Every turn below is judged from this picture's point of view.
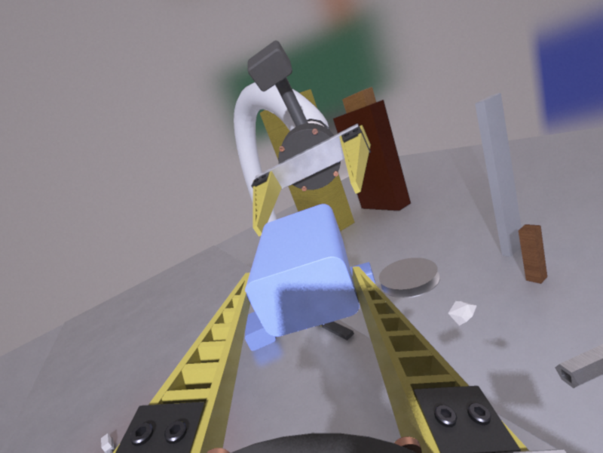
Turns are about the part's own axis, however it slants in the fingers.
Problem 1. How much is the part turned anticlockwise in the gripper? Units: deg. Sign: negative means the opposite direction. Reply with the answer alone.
+18
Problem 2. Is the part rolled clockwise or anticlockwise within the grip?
anticlockwise
